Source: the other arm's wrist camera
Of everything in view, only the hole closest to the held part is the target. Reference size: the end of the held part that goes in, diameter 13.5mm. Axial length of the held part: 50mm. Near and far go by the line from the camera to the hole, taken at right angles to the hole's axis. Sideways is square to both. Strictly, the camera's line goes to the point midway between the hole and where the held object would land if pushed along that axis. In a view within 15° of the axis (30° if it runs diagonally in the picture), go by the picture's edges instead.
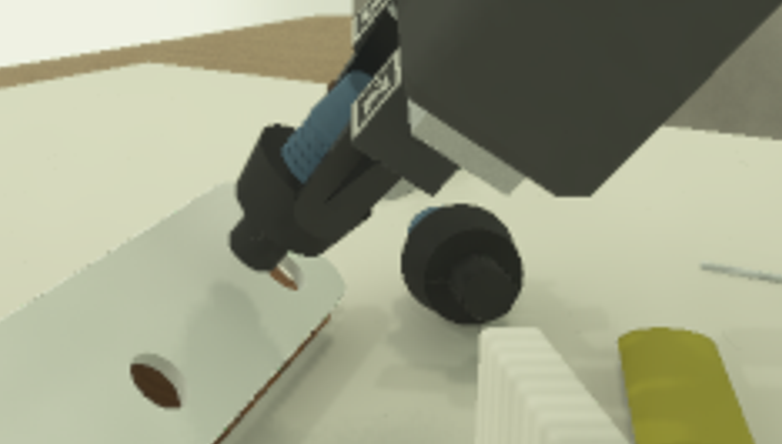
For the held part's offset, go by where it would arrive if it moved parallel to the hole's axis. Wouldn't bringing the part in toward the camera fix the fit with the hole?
No
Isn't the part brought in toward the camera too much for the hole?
Yes
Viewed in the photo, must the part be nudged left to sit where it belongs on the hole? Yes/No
No
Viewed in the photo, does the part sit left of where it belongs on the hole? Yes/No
Yes
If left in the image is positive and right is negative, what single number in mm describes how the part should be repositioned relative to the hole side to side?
-9 mm
